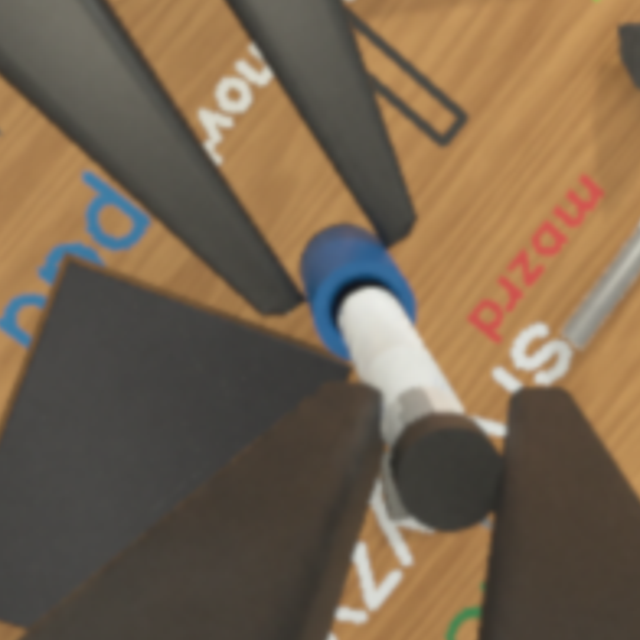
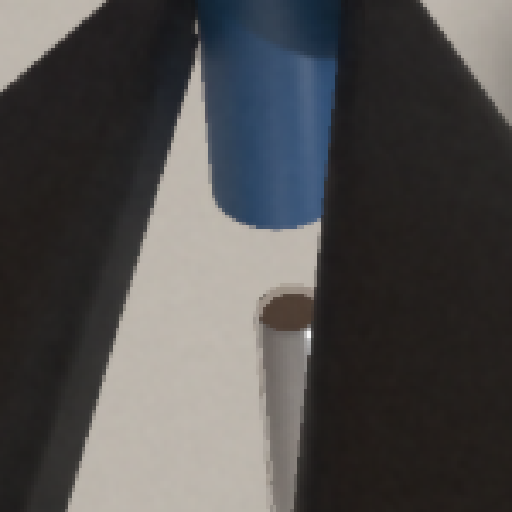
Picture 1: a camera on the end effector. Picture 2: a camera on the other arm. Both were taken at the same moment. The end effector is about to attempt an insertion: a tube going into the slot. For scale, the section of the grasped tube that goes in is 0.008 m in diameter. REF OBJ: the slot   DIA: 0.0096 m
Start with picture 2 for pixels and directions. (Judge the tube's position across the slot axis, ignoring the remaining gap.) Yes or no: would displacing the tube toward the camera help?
No

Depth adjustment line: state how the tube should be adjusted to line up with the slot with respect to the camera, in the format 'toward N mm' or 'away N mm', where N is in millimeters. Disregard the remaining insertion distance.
away 2.2 mm

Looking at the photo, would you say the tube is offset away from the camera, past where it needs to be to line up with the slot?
No
